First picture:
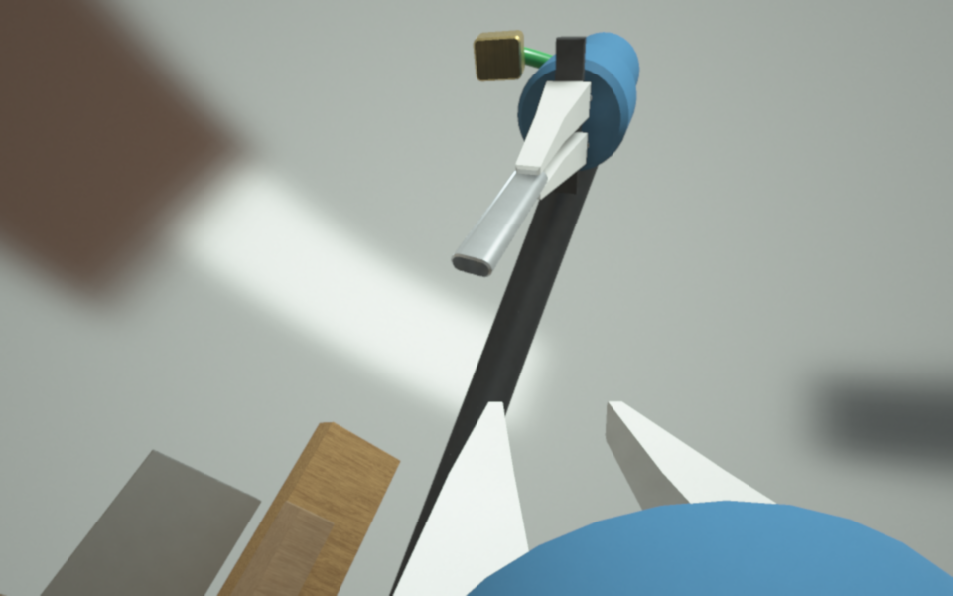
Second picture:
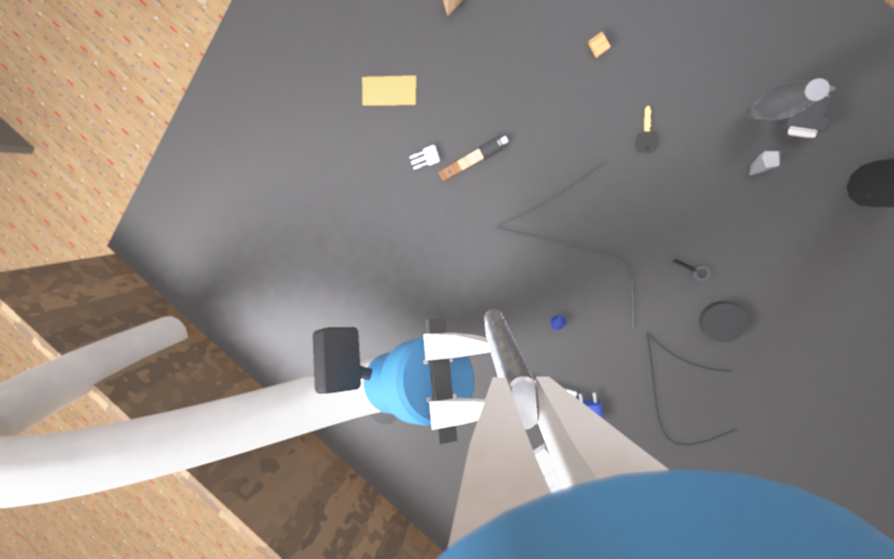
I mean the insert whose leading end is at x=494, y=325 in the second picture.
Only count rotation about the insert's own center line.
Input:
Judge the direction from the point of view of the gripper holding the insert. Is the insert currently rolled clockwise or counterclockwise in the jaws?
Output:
counterclockwise
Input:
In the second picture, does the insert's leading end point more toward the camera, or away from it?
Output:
away
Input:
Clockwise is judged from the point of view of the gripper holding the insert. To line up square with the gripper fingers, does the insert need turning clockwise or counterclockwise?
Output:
clockwise
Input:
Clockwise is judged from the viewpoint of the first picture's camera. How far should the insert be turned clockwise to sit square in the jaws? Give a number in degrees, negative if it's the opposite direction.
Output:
-6
